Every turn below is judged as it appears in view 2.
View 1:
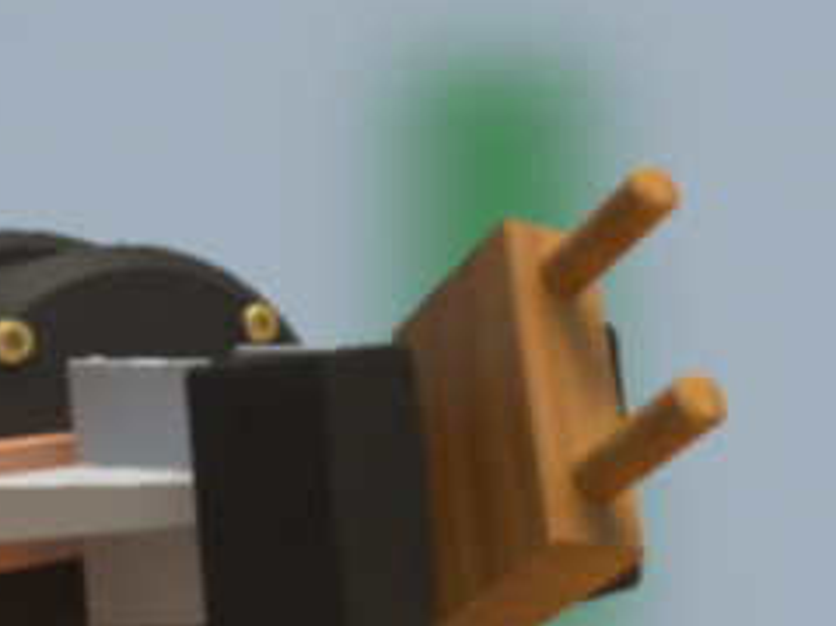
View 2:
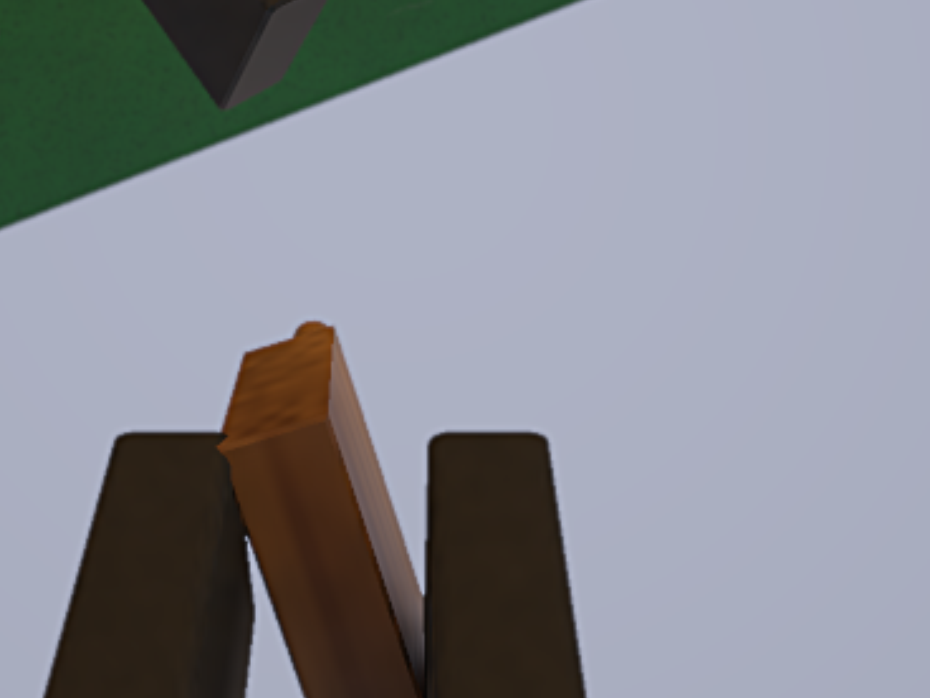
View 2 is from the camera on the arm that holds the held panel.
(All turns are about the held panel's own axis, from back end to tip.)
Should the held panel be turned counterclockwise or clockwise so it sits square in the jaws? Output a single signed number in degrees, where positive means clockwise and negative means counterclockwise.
+17
